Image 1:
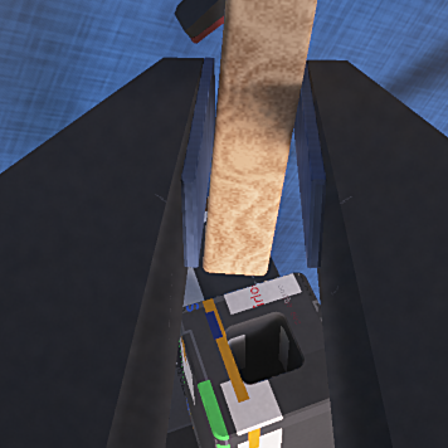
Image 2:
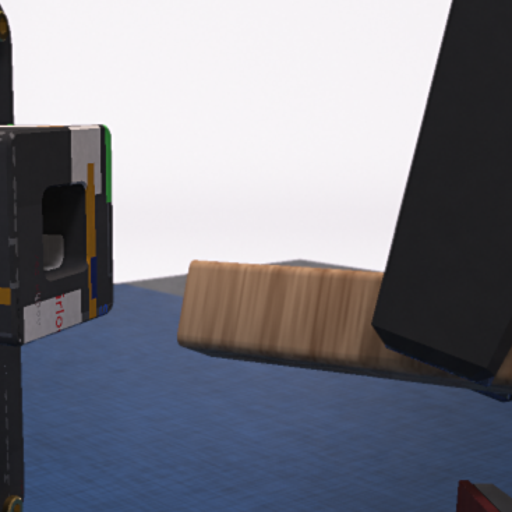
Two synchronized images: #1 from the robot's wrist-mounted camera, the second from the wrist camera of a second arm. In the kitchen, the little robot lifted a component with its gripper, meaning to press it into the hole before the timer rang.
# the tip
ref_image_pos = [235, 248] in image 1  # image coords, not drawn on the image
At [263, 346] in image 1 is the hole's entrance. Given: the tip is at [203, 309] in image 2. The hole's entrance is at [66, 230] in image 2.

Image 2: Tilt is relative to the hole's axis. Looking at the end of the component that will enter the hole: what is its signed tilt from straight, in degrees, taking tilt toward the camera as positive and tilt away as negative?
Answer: -6°
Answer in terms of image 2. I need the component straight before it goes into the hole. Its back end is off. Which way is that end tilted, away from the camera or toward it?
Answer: Toward the camera.
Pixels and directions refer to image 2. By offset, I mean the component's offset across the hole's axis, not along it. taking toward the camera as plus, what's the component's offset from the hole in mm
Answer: -3.4 mm
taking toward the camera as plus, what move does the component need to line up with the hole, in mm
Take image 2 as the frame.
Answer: +3.4 mm
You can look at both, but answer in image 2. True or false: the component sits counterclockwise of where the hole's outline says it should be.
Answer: False.
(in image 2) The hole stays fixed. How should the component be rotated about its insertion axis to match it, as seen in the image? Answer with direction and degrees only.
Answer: counterclockwise 21 degrees
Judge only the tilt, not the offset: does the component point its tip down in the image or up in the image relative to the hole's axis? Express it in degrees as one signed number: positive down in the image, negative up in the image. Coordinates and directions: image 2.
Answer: -1
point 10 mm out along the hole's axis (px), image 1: [264, 315]
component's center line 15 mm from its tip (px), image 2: [321, 320]
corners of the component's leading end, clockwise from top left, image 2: [190, 257], [229, 276], [215, 358], [175, 344]
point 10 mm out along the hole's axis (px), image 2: [138, 233]
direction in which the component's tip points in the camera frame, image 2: [-0.81, -0.08, 0.59]
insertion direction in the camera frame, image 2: [-0.86, -0.07, 0.51]
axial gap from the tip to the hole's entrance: 17.7 mm
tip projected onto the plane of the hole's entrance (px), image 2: [75, 298]
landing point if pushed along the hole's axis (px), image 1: [236, 307]
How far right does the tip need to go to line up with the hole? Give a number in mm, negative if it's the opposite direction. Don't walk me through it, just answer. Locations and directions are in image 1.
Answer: 4.9
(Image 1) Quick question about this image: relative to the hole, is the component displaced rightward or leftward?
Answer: It's displaced leftward.
